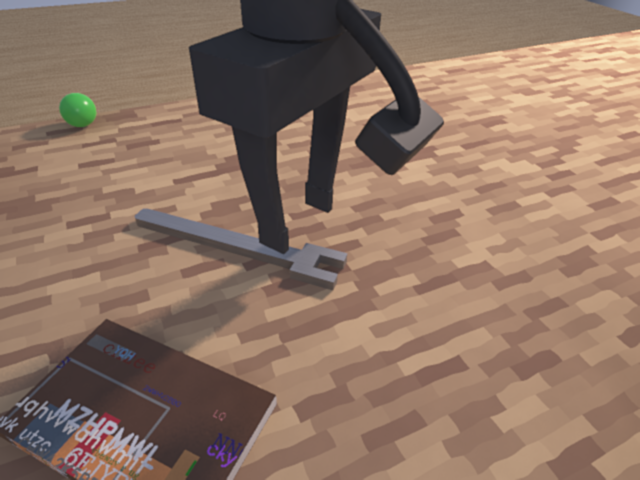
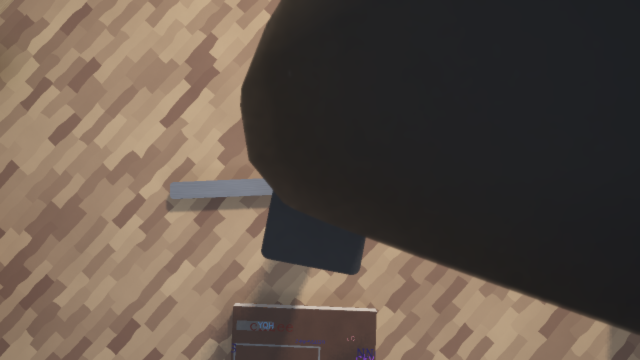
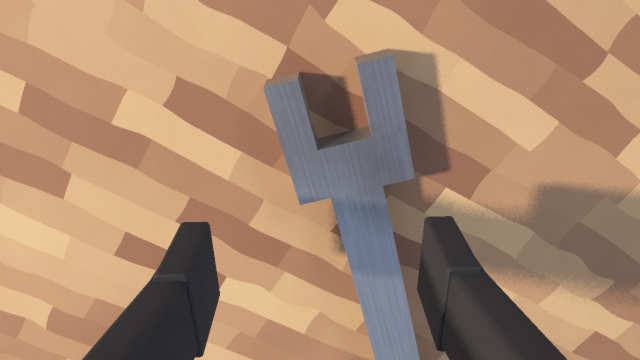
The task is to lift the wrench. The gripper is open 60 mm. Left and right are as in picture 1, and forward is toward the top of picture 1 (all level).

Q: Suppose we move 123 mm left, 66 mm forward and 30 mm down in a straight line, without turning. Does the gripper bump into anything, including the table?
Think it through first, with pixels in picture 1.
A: Path of the gripper's tip: (297, 225) to (181, 205)
Height above the table: 32 mm to 2 mm
After 106 mm, a finger hits the wrench at (191, 233).
Answer: Yes.
